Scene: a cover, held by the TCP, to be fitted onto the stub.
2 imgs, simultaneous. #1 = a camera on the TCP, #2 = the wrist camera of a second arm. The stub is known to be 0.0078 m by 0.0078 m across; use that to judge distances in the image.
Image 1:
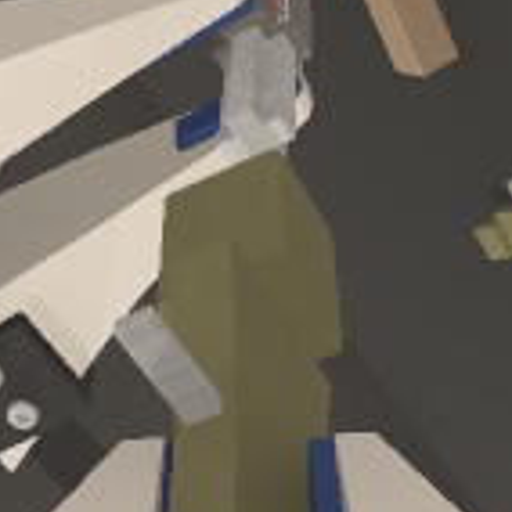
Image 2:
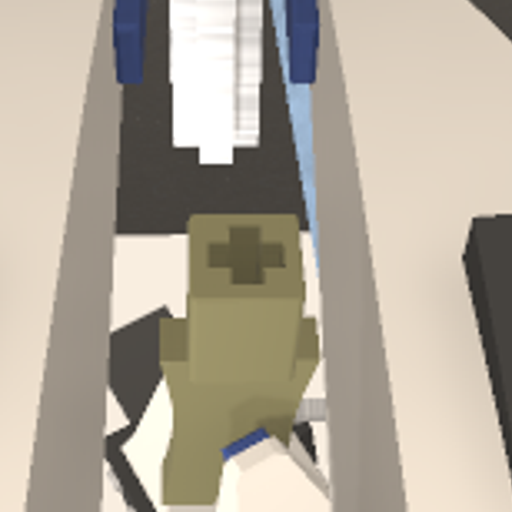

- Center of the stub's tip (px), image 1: (256, 141)

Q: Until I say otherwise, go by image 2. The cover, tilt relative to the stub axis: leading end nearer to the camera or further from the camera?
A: Nearer

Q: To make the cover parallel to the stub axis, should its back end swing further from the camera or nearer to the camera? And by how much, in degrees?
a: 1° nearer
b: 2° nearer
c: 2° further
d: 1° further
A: b
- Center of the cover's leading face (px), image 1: (249, 217)
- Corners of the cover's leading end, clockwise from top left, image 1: (161, 195), (277, 143), (335, 238), (223, 284)
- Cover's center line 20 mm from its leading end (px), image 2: (237, 358)
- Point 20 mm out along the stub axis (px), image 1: (250, 251)

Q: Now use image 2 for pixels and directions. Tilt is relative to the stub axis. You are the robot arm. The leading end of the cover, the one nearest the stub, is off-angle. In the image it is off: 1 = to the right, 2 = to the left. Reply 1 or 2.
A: 1

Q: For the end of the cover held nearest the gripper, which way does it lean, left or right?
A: left

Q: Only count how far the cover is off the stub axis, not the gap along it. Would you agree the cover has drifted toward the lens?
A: No

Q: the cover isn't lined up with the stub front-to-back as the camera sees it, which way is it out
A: back, away from the camera
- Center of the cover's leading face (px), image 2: (246, 254)
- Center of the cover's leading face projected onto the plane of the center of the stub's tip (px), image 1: (255, 113)
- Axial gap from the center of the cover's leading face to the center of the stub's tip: 19.5 mm
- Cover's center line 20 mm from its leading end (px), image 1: (251, 360)
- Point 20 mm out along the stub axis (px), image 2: (216, 270)

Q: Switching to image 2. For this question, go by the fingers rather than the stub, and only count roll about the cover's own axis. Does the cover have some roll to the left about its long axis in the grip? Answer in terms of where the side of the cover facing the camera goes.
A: Yes
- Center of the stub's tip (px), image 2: (216, 134)
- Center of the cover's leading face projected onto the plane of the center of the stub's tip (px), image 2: (249, 121)

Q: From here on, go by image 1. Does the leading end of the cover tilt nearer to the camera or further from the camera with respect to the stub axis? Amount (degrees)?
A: 1° nearer

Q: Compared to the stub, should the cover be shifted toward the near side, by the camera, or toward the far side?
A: Toward the far side, 3.6 mm.

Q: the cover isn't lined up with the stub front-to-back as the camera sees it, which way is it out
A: forward, toward the camera

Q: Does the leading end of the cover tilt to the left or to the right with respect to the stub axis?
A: Left
